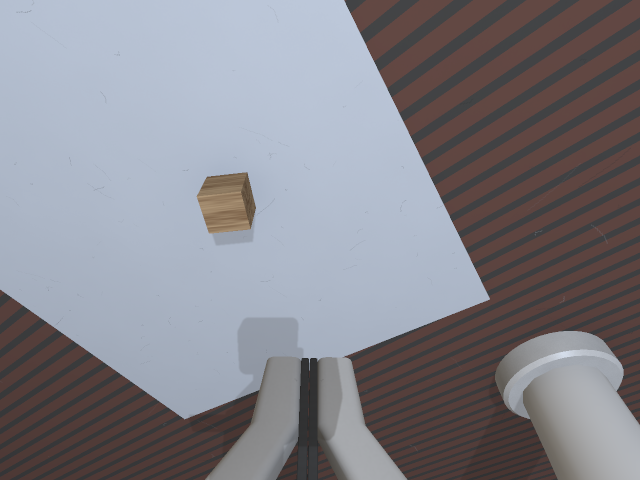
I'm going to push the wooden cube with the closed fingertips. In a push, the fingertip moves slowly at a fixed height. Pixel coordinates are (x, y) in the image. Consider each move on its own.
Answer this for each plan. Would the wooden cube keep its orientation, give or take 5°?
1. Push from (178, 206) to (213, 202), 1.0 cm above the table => Yes
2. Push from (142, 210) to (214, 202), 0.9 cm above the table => Yes
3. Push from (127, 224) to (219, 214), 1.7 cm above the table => No
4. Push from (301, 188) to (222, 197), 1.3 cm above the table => No
